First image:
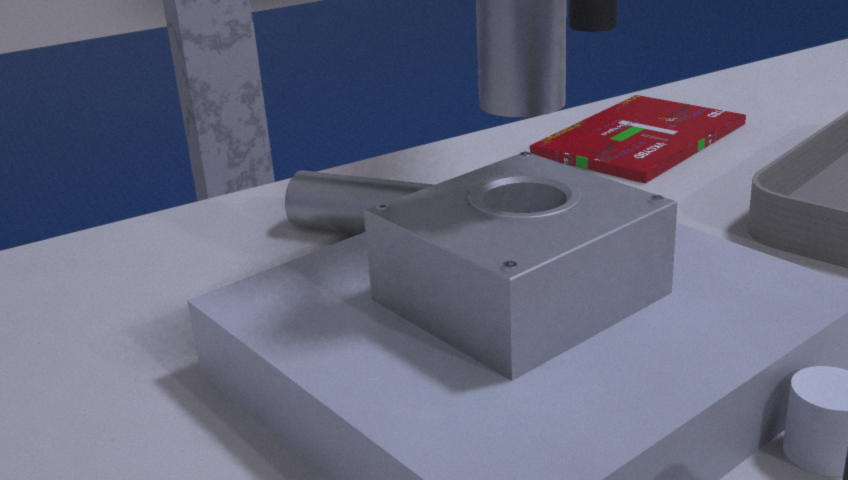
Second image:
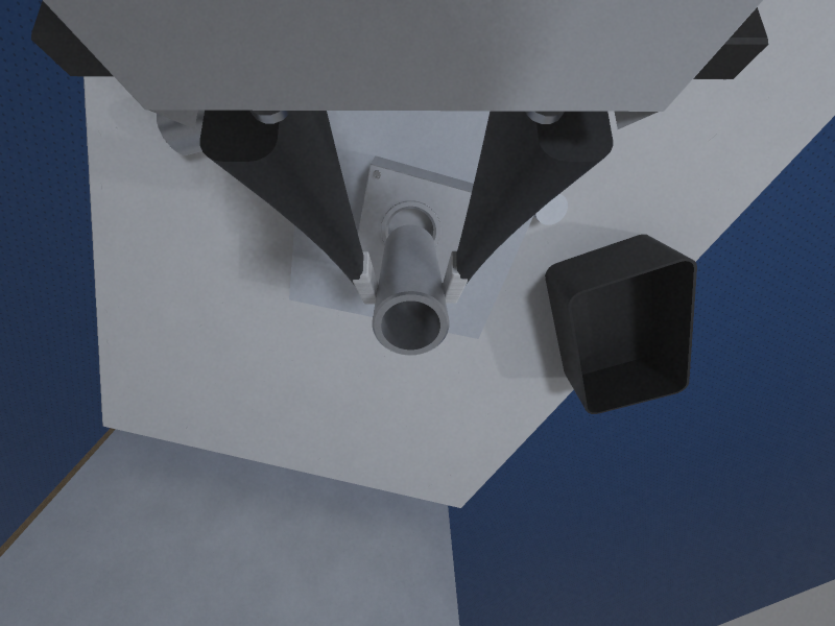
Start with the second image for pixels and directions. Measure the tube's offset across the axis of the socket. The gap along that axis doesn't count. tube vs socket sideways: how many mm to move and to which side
0.8 mm, right
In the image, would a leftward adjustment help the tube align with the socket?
No
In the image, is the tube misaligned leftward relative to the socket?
Yes
